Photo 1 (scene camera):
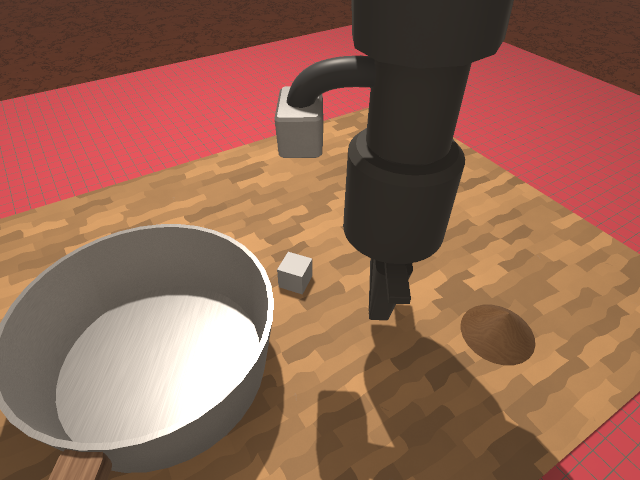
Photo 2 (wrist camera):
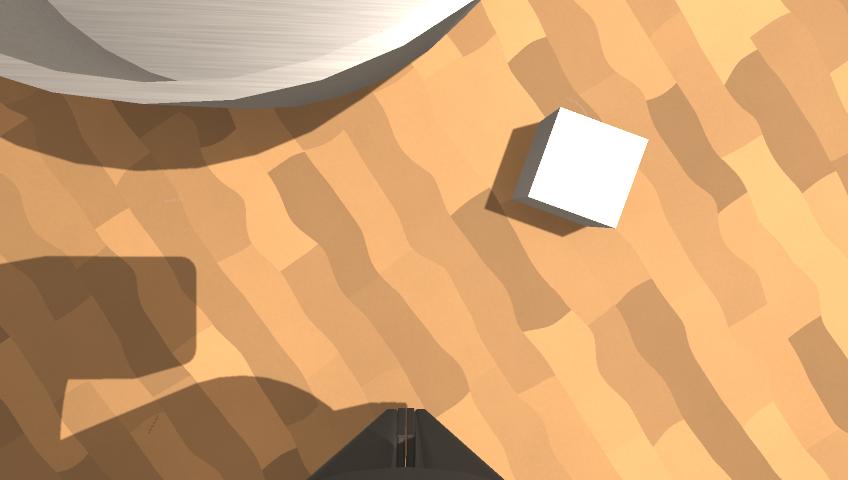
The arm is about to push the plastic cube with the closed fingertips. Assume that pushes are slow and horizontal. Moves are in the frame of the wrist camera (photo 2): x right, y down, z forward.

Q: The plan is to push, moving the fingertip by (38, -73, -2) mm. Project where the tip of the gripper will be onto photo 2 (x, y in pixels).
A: (556, 145)

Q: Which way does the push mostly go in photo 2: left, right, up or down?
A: up

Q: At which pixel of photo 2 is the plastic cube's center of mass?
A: (575, 171)

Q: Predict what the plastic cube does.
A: It slides, and turns clockwise by about 60° (seen from above).
